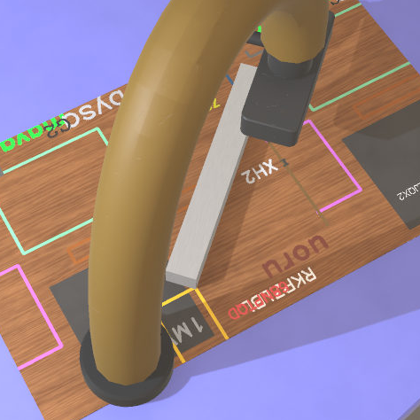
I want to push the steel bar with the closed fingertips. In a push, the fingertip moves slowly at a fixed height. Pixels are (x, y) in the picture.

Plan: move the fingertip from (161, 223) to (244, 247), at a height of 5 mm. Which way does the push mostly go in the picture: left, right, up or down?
right

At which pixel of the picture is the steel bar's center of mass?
(219, 170)

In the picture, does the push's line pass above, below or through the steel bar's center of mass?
Below it

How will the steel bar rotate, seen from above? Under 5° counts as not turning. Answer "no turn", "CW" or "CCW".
CCW
